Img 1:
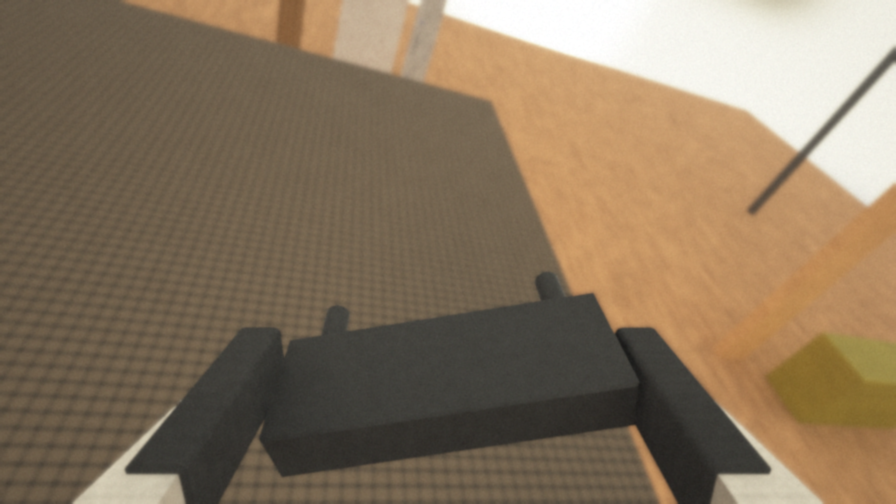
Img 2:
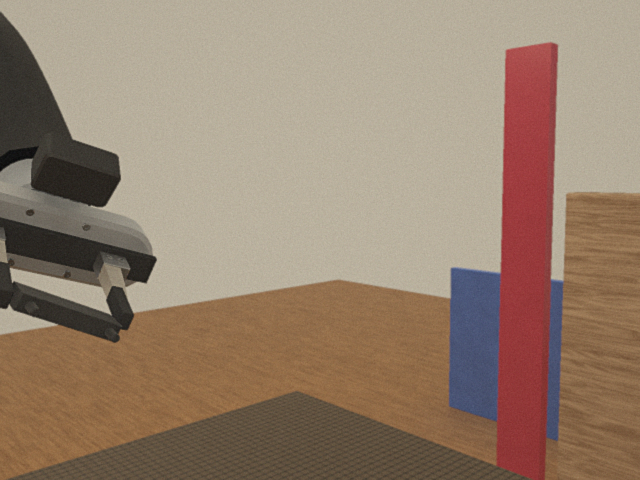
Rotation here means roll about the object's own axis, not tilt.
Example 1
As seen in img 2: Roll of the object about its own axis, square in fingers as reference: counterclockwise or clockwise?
Clockwise
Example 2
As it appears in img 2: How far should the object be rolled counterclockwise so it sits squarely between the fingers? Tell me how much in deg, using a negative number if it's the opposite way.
9
